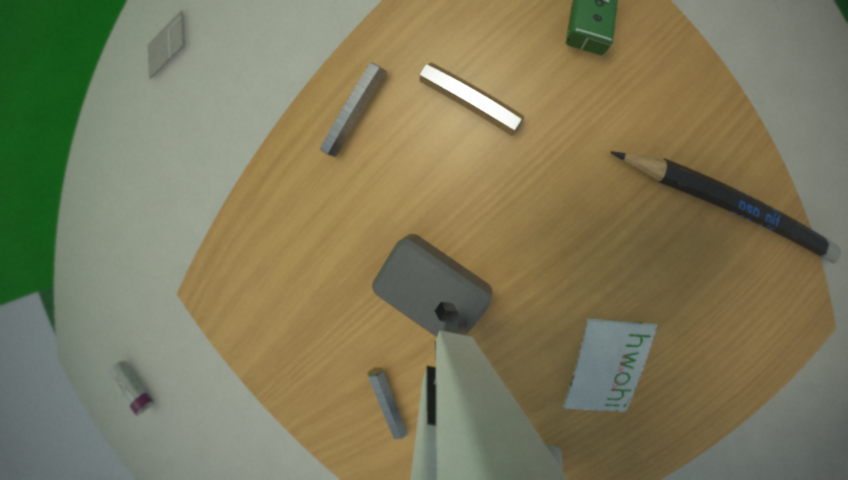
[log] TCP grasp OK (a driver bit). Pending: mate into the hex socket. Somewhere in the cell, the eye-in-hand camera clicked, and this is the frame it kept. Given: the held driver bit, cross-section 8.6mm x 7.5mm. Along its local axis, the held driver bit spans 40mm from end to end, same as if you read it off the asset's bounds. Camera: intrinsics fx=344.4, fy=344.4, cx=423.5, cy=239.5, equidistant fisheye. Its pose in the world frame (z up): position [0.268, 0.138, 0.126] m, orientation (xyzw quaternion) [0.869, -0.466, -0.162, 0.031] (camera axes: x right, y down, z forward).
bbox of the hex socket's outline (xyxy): [434, 301, 458, 322]
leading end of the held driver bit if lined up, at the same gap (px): [445, 314]
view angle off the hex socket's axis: 26°
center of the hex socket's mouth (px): [446, 312]
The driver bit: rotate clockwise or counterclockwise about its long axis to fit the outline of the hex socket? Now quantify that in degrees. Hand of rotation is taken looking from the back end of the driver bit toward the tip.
16° clockwise
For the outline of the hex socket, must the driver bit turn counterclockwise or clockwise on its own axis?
clockwise
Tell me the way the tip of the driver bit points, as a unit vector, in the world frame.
[-0.11, 0.09, -0.99]
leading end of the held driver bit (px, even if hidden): [455, 322]
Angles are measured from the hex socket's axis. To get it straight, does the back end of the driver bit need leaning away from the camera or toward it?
Away from the camera
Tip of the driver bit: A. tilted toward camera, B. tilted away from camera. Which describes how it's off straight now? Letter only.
B
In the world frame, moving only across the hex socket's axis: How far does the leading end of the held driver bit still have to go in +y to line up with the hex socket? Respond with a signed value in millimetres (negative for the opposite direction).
5
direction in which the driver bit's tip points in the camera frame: [0.12, -0.17, 0.98]
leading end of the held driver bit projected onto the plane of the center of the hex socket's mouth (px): [456, 319]
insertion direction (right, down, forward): [0.25, -0.21, 0.95]
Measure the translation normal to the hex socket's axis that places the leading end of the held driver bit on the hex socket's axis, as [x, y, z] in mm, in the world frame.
[0.3, 4.6, 0.0]
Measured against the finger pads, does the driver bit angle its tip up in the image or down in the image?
down
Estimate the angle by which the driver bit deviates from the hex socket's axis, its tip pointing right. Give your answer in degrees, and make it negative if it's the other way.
-6
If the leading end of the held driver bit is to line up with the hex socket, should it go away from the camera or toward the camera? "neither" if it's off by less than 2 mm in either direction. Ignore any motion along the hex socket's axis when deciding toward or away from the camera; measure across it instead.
neither
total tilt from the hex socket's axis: 8°
